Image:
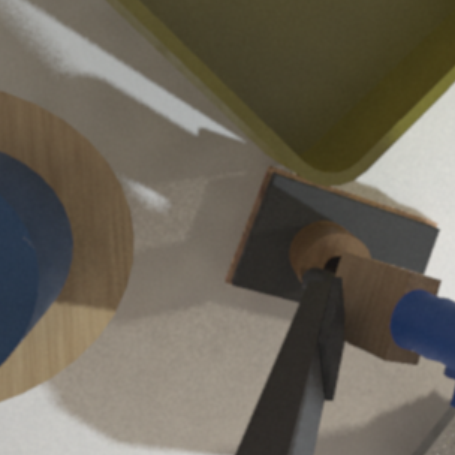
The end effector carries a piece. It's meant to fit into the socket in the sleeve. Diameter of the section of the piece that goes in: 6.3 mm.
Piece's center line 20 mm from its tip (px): x=358, y=297

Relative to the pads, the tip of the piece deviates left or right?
Left
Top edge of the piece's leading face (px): x=311, y=268

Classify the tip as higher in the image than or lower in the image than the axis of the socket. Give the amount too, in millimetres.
1.6 mm lower
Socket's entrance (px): x=337, y=269
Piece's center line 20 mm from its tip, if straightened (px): x=326, y=301
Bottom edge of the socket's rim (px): x=337, y=282
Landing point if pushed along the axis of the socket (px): x=311, y=278
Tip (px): x=311, y=279

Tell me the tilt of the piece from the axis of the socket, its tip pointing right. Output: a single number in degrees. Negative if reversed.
-21

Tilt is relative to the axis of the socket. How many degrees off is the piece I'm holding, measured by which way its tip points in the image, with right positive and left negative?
-21°
